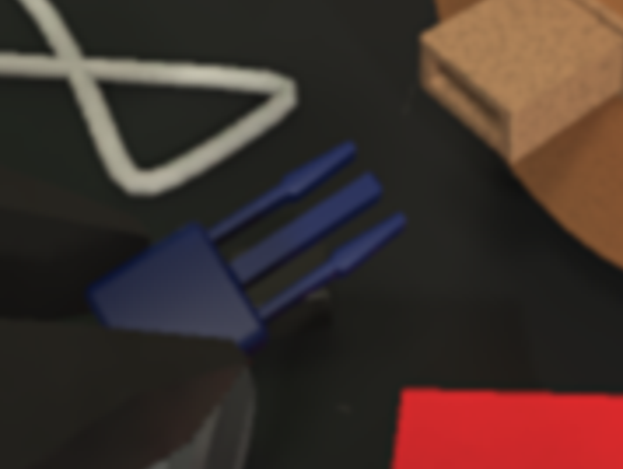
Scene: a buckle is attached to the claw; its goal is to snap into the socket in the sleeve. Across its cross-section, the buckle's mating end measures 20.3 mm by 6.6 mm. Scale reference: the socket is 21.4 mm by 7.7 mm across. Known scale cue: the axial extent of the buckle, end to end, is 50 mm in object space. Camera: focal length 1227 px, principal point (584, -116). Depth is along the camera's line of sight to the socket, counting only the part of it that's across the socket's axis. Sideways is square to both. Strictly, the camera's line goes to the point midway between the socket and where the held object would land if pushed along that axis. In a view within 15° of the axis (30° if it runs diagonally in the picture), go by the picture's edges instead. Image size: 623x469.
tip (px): (376, 185)
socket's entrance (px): (465, 99)
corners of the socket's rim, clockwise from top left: (430, 55), (502, 115), (501, 143), (430, 83)
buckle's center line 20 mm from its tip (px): (280, 249)
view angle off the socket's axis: 63°
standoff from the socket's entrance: 23.5 mm
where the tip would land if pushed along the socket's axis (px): (473, 123)
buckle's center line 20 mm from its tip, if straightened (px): (283, 245)
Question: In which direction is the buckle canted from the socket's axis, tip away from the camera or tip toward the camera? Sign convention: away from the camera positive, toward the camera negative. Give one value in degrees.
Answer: -9
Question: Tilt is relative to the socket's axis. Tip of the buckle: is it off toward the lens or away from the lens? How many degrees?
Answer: Toward the lens, 9°
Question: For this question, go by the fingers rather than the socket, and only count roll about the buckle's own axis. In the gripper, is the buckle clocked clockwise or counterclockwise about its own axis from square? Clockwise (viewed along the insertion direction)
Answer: clockwise
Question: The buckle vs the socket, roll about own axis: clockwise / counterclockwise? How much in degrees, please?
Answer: 22° clockwise
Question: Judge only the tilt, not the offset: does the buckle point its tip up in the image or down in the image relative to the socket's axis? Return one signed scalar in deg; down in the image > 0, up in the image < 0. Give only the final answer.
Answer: -1
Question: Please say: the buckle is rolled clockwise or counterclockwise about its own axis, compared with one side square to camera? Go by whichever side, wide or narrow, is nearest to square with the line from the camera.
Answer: counterclockwise
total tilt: 9°
